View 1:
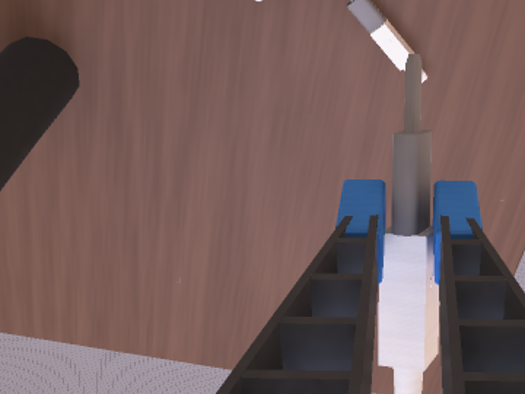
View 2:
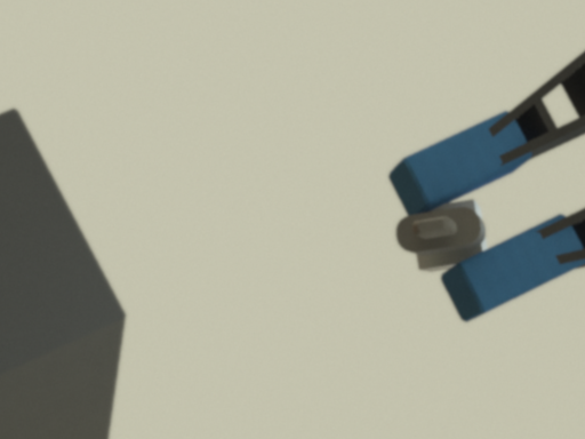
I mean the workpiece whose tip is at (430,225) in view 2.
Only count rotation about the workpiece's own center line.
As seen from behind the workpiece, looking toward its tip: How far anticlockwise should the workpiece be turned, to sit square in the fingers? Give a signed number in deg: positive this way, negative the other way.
-18
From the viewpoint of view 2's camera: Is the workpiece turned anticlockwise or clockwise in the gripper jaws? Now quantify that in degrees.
18 degrees clockwise
